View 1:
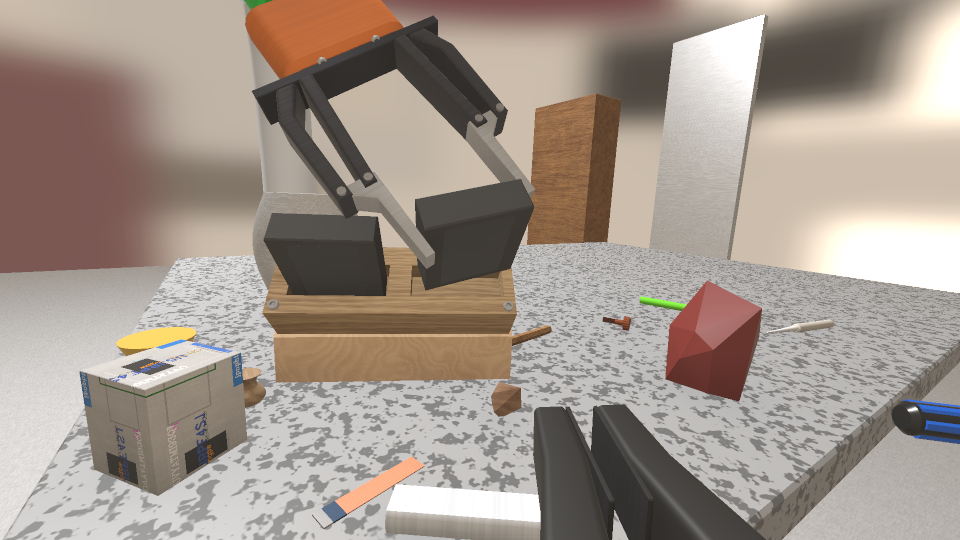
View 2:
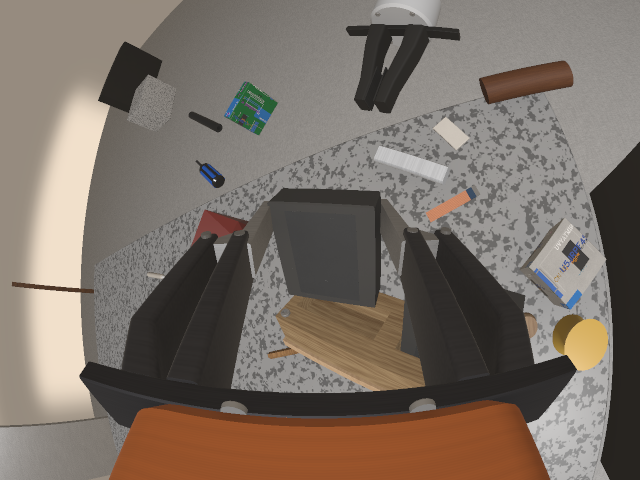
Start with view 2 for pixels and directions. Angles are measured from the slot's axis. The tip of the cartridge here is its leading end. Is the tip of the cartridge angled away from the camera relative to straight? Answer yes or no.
no

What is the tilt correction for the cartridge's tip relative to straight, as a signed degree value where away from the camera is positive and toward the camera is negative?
+4.3°

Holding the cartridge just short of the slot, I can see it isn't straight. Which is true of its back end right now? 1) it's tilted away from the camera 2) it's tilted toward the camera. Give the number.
1

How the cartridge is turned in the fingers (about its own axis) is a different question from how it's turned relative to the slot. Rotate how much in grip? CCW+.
+18.6°

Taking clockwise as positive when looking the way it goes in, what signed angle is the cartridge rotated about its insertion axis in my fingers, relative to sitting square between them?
18.6°

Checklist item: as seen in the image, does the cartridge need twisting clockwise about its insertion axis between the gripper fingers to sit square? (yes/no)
No

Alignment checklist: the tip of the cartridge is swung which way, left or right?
left

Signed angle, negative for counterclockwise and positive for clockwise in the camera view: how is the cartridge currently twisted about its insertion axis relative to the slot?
-16.7°

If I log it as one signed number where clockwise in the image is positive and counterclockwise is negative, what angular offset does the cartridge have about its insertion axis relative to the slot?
-16.7°

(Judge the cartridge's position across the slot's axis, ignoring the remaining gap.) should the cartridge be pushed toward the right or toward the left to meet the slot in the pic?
toward the right

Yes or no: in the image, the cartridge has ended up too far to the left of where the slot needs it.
Yes

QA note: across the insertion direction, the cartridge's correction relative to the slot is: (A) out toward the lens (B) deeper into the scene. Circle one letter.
A

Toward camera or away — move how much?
2.0 mm toward the camera.
